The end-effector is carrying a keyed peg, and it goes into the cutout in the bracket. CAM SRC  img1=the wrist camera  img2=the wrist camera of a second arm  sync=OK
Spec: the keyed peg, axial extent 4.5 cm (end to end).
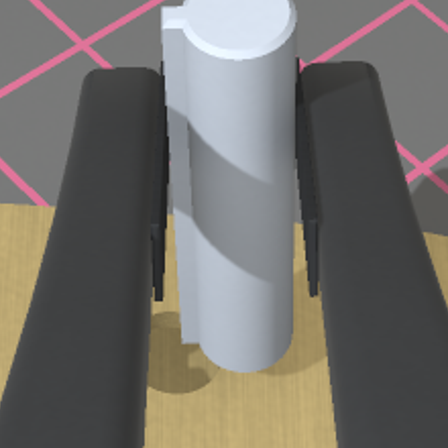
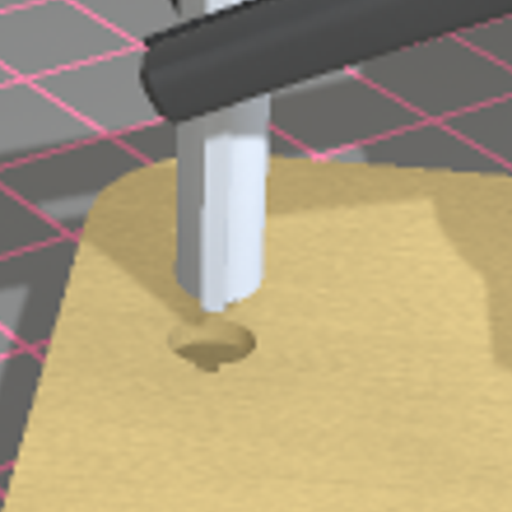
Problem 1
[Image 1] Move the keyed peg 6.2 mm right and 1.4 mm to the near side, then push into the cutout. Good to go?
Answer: Not yet. That move goes the wrong way. Swing the keyed peg's top 9° right and 3° to the far side, pivoting on its tip. Shift the keyed peg 6.2 mm left and 1.4 mm to the near side. Then slide it straight in.
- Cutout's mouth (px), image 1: (174, 352)
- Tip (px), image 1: (245, 334)
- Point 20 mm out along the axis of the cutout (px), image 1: (201, 227)
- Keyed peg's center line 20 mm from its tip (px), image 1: (242, 207)
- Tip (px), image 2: (218, 279)
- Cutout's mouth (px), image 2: (212, 341)
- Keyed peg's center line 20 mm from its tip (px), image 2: (223, 113)
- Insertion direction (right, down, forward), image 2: [-0.05, 0.73, 0.68]
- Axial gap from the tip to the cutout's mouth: 3.7 mm
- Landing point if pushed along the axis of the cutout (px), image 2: (217, 311)
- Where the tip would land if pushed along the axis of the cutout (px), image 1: (239, 355)
